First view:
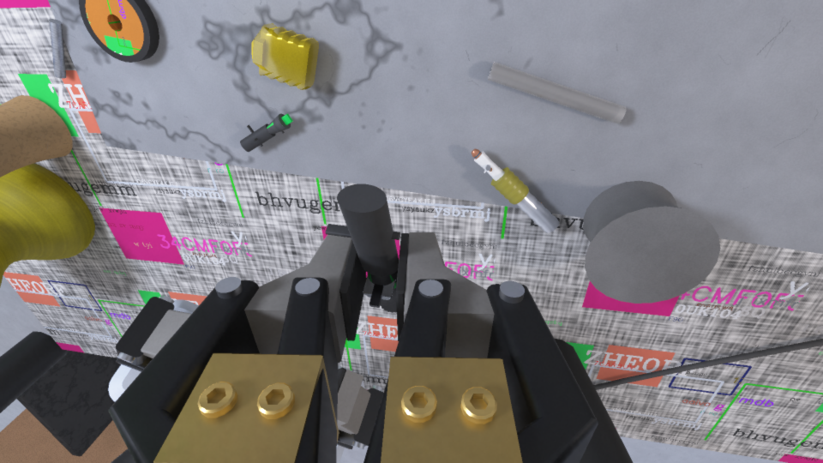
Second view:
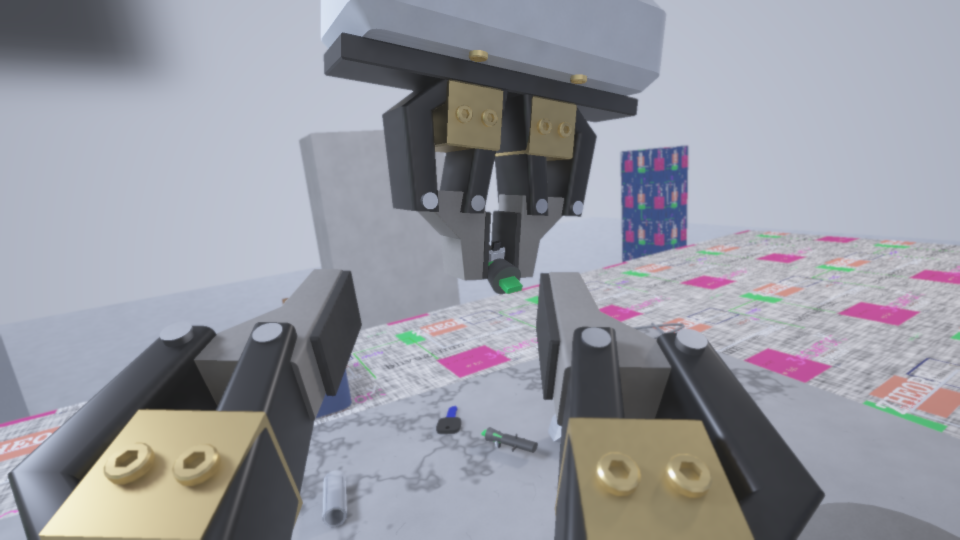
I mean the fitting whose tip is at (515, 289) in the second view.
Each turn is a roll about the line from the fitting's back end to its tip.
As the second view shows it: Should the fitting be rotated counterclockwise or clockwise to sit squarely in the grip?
Clockwise
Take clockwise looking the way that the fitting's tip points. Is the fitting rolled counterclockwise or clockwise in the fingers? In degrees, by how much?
10° clockwise
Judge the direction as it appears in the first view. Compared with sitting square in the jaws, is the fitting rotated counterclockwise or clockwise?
Clockwise
